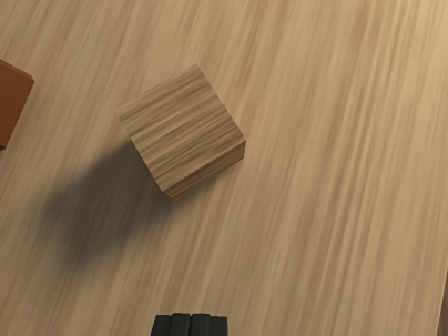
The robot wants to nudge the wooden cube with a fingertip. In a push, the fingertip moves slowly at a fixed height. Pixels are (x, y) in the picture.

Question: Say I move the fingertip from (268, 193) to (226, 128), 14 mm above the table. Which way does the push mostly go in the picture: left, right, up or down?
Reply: up

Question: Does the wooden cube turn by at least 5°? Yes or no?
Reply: Yes
